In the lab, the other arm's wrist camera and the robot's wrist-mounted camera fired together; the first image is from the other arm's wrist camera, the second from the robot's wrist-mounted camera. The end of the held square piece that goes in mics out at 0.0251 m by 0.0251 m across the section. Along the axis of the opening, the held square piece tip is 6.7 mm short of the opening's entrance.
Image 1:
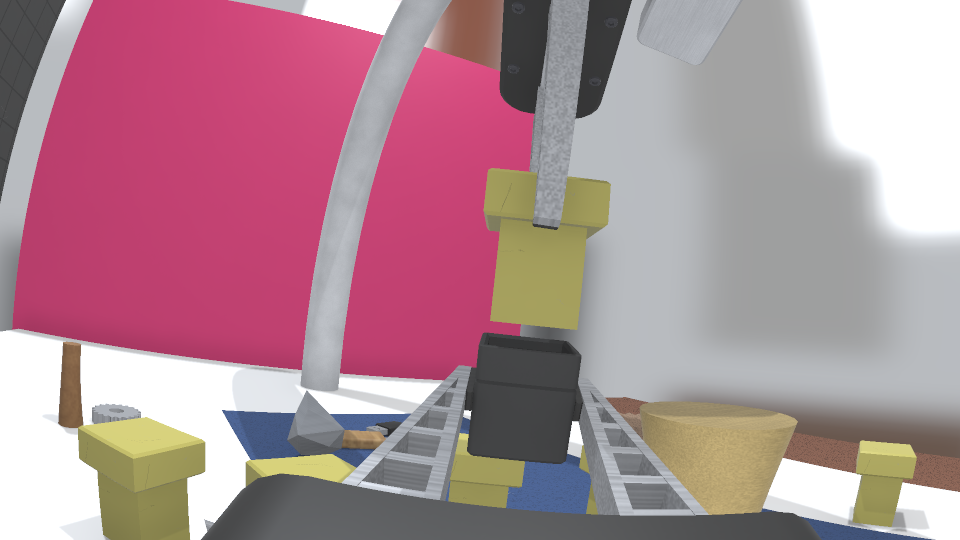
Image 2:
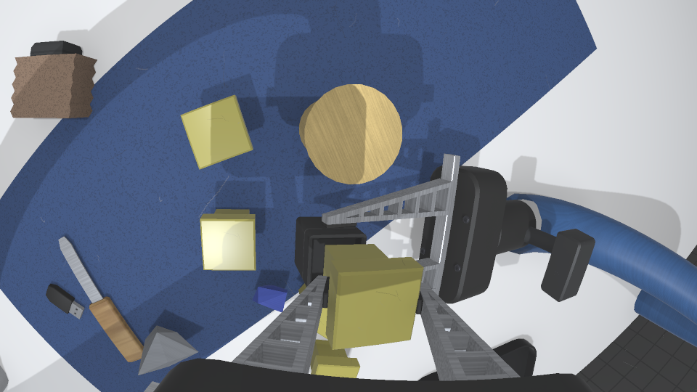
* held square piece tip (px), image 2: (348, 267)
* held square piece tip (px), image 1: (531, 323)
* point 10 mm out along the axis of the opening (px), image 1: (532, 311)
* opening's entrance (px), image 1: (528, 342)
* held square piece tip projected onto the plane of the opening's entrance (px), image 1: (528, 344)
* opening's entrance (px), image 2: (337, 262)
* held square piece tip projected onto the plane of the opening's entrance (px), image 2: (343, 262)
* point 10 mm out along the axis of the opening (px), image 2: (343, 270)
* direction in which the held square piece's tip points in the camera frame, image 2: [-0.28, -0.22, 0.93]
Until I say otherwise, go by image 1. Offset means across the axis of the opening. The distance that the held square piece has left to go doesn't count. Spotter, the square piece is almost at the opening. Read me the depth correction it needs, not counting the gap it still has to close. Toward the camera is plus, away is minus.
-3.7 mm
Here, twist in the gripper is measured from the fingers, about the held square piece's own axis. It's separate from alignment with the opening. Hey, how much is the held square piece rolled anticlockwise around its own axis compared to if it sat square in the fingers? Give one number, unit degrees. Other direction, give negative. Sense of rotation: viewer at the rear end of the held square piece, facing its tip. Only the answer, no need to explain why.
0
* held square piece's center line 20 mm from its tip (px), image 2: (360, 285)
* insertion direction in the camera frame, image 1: [-0.11, 0.99, 0.00]
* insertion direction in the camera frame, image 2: [-0.33, -0.22, 0.92]
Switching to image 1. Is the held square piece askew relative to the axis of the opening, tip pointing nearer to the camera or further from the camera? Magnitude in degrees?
3° nearer
